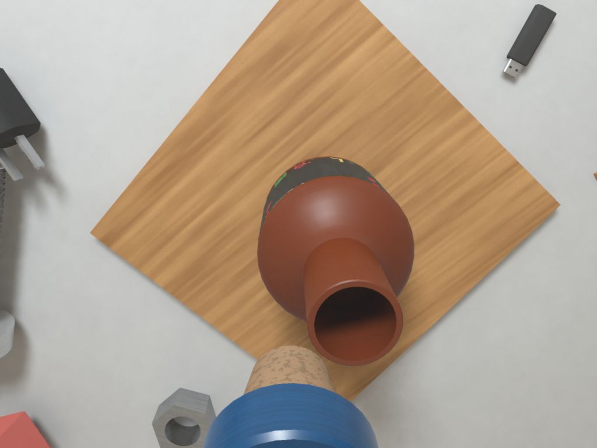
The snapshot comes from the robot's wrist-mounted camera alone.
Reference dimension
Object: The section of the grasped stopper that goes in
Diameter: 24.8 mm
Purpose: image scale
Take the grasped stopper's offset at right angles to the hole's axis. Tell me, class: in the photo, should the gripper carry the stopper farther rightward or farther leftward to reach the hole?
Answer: It should carry it farther rightward.
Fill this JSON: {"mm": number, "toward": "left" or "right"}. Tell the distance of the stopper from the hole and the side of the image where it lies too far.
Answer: {"mm": 20, "toward": "left"}
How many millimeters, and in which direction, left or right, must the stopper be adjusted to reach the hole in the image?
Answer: 20 mm, right
